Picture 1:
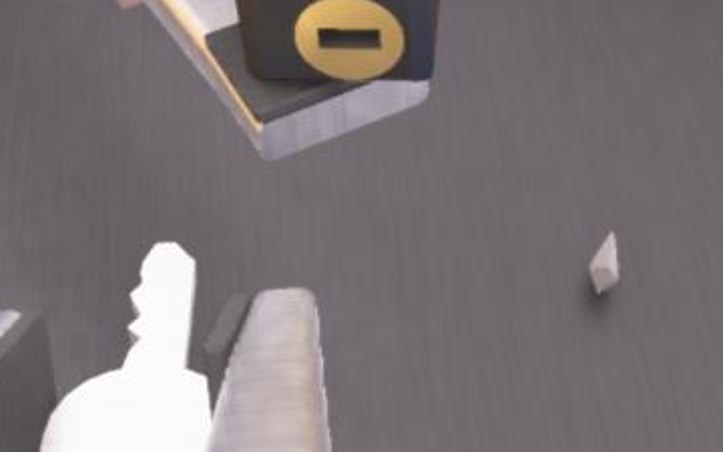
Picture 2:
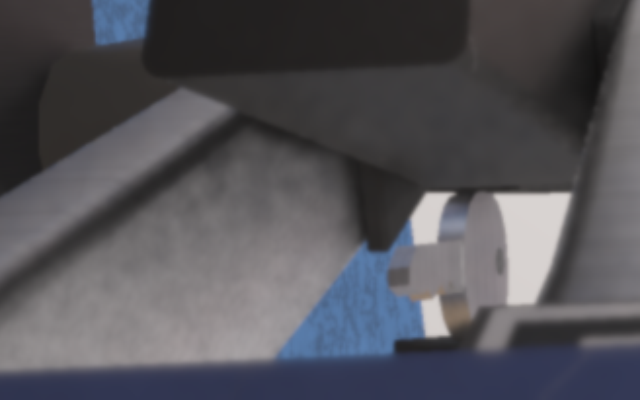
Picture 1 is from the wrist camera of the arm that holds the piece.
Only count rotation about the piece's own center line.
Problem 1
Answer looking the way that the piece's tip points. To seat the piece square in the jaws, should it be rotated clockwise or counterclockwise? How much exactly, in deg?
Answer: 6.1 degrees counterclockwise

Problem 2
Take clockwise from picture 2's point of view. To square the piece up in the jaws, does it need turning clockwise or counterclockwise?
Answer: clockwise

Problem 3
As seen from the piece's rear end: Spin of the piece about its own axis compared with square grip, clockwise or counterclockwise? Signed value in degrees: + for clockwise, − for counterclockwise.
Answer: 6.1

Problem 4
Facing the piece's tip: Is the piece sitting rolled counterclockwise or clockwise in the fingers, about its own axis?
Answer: counterclockwise
